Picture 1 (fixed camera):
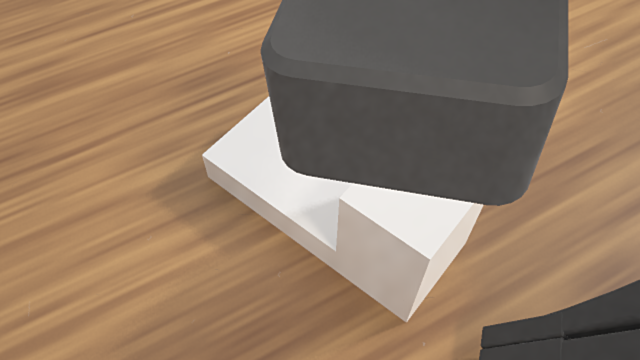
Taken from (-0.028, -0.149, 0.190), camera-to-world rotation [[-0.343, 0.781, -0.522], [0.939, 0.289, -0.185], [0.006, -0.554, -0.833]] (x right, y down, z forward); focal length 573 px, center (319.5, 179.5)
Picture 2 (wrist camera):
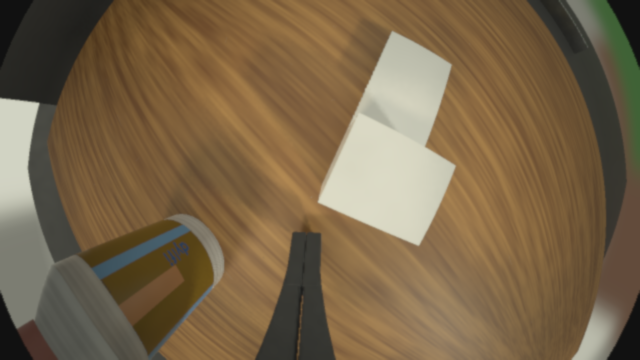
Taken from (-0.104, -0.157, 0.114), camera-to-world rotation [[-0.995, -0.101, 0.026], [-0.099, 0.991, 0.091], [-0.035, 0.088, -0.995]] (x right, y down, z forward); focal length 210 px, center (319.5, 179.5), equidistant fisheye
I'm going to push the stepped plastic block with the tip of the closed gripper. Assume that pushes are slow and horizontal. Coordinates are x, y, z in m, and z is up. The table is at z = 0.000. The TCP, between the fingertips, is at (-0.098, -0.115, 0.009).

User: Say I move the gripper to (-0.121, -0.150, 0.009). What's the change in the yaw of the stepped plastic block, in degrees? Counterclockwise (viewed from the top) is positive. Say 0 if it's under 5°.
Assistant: 0
